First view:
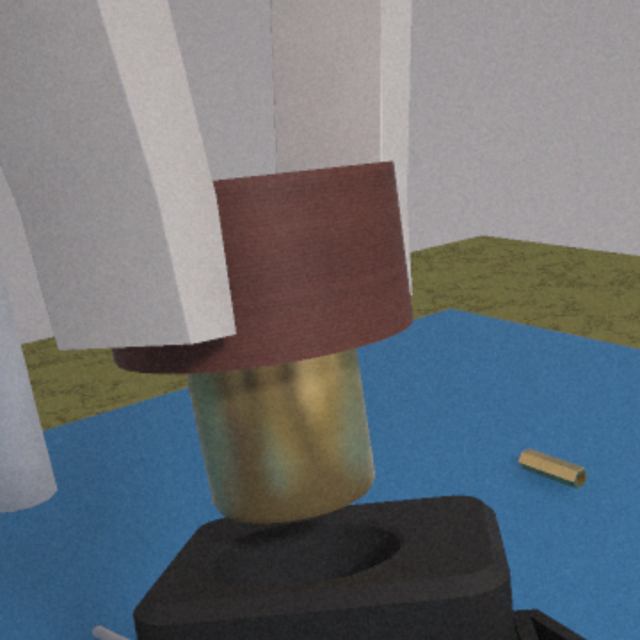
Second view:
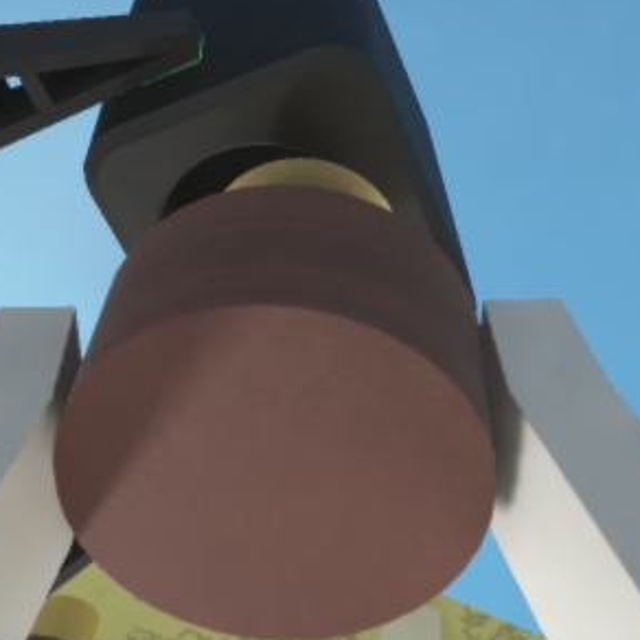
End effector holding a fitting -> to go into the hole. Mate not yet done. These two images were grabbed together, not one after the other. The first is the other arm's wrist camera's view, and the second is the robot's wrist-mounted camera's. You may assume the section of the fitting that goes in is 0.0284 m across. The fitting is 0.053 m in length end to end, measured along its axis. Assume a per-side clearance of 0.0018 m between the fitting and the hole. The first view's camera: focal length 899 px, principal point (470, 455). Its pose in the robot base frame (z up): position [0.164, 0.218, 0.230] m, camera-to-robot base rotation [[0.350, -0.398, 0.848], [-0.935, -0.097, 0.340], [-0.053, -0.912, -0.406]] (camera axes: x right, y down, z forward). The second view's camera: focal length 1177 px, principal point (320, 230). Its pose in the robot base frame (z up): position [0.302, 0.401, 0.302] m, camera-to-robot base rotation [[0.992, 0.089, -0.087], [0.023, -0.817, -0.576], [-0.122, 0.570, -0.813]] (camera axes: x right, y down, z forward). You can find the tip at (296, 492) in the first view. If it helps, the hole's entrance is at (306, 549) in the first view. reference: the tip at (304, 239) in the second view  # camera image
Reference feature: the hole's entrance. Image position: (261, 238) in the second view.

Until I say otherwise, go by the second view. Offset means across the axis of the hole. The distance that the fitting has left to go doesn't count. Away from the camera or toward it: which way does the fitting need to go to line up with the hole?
away

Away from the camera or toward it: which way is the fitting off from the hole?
toward

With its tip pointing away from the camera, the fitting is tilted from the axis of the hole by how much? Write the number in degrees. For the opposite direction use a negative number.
-1

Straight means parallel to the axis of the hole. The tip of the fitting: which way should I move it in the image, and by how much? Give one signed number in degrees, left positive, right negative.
5°

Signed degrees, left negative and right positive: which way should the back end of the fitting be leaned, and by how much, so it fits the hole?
+5°
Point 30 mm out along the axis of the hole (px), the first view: (282, 374)
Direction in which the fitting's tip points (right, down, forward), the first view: [0.10, 0.94, 0.32]
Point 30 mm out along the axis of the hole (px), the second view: (260, 352)
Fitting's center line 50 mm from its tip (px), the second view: (275, 469)
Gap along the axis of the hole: 8.1 mm
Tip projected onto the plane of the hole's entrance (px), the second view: (302, 212)
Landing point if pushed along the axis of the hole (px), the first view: (302, 536)
